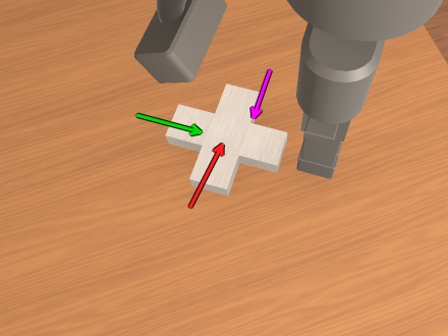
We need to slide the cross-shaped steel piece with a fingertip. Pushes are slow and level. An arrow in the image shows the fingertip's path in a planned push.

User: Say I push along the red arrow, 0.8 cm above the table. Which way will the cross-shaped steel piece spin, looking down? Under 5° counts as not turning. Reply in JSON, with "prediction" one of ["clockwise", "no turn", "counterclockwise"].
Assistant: {"prediction": "no turn"}
